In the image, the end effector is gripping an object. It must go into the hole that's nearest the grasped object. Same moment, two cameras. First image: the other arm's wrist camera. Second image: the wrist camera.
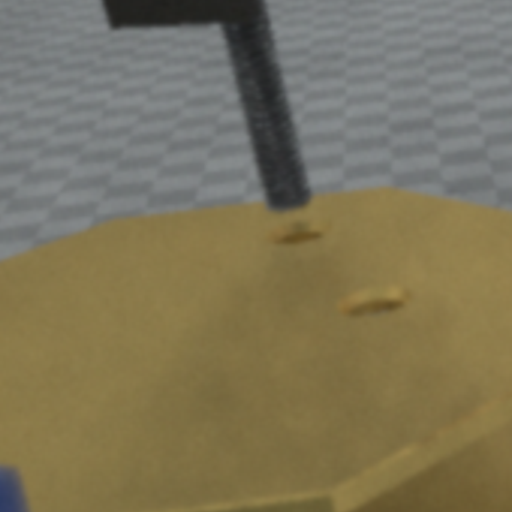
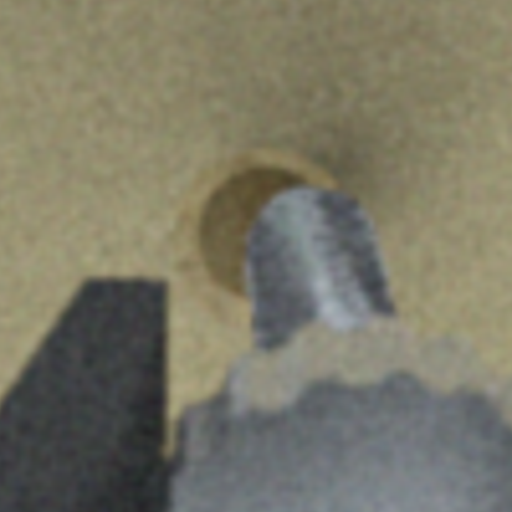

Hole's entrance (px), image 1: (297, 232)
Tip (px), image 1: (289, 204)
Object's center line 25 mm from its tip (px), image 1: (253, 56)
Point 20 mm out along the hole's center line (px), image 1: (274, 115)
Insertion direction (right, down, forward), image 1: [0.09, 0.90, 0.42]
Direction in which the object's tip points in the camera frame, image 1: [0.12, 0.87, 0.48]
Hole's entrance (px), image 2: (264, 240)
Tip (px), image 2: (312, 250)
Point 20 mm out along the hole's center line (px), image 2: (247, 345)
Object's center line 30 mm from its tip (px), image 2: (343, 433)
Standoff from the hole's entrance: 6.0 mm
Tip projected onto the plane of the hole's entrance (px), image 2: (314, 222)
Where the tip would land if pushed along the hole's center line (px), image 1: (296, 238)
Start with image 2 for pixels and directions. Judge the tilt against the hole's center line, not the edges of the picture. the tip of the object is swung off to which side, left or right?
left
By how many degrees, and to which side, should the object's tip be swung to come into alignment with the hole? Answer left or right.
4 degrees, right
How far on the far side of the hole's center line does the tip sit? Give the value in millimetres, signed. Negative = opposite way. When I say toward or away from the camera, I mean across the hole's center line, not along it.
-1.5
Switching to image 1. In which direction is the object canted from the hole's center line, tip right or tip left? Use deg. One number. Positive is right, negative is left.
2
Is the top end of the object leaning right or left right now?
Left
